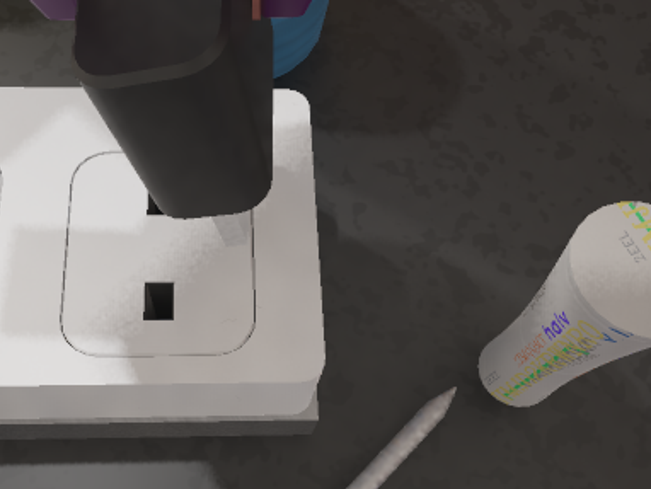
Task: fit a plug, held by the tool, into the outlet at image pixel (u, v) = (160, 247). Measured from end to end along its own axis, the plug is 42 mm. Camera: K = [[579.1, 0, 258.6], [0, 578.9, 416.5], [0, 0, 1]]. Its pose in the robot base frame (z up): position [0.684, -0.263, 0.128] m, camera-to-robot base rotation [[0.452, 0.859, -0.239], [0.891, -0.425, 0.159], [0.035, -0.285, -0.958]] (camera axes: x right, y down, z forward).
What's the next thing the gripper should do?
Tilt the plug's rear end 14 degrees right, pivoting on its bottom. Turn it 2 degrees counterclockwise, as seen from its rear end. Move the plug 16 mm left and 9 mm to the near side. Then push it straight in.
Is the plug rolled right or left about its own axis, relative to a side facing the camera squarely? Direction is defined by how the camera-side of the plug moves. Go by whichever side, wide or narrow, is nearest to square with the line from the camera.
left
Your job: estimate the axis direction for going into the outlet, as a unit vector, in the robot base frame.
[0.00, 0.00, -1.00]
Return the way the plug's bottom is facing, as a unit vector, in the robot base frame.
[0.07, 0.23, -0.97]
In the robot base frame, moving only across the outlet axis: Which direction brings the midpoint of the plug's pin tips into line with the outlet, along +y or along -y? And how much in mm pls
-y, 18 mm
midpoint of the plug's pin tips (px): (239, 177)
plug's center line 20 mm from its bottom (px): (208, 93)
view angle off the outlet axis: 33 degrees
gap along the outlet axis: 7 mm
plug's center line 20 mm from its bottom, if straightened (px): (239, 86)
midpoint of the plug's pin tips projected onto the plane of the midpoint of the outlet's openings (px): (239, 201)
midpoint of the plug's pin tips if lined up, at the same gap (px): (155, 225)
